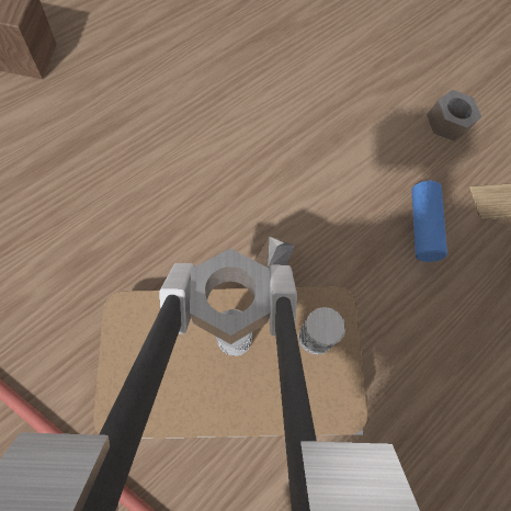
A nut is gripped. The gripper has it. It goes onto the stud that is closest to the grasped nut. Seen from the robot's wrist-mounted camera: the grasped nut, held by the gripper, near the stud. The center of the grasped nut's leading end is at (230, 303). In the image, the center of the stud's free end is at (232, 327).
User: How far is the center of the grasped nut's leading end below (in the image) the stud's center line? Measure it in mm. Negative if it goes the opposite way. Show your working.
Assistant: Leading end at (230, 303), stud at (232, 327)
Gap along the axis ≈ 20.3 mm
Pushed straight on, it lands at (232, 316)
Its miss has a component of 11.4 px up in the image
Scale that way ≈ 2.47 px/mm
Offset = 11.4 / 2.47 = 4.6 mm
Answer: -4.6

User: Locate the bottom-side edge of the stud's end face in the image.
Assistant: (232, 346)

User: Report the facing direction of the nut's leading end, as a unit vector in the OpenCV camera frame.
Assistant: [-0.03, 0.35, 0.94]

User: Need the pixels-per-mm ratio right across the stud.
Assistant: 2.5

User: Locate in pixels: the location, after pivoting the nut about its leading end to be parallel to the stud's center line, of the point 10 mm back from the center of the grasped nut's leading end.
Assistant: (228, 295)
